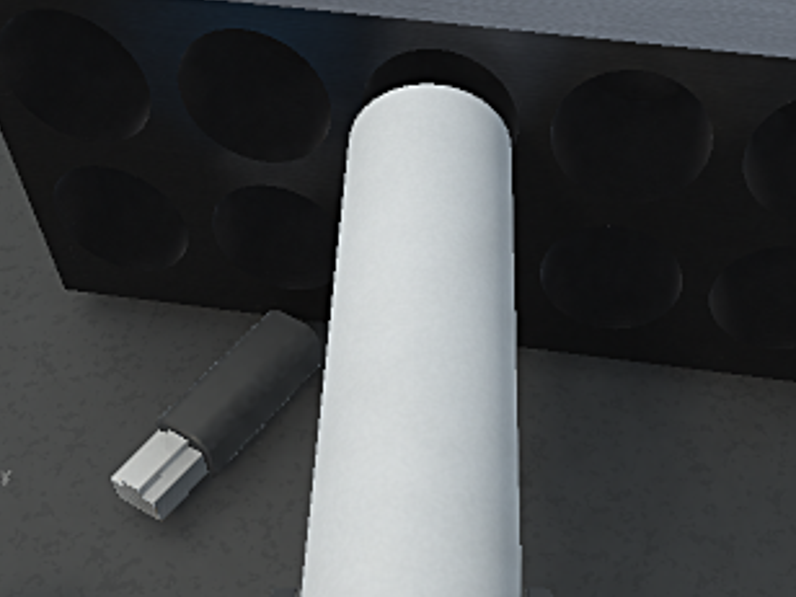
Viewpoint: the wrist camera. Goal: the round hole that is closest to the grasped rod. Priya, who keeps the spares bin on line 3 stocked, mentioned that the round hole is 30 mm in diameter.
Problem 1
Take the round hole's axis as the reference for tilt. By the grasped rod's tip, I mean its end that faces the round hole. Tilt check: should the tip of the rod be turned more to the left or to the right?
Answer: right
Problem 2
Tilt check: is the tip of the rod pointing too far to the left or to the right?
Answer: left
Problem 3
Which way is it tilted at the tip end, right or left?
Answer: left
